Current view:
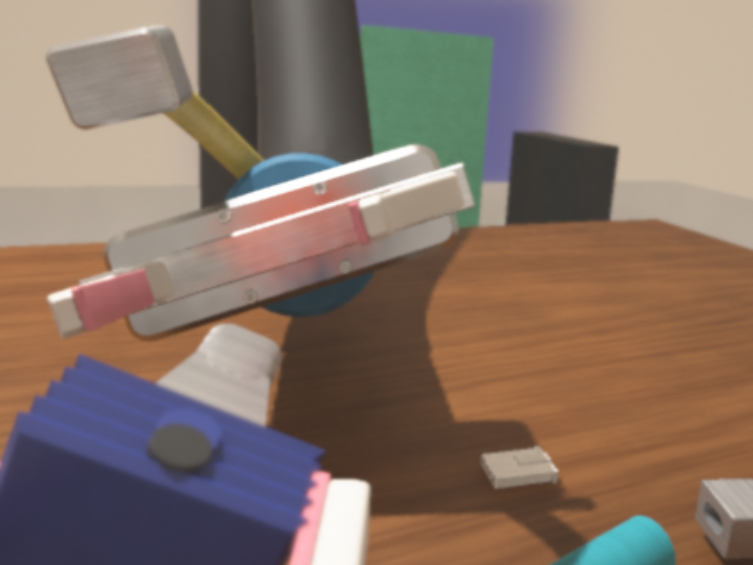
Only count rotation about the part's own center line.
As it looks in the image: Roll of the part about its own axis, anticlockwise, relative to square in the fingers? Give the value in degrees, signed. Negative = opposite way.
-23
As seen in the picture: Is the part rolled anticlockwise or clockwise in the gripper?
Clockwise
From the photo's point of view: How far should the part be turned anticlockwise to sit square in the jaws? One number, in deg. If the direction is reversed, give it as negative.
+23
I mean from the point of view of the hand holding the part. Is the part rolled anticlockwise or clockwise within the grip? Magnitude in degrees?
Clockwise, 23 degrees
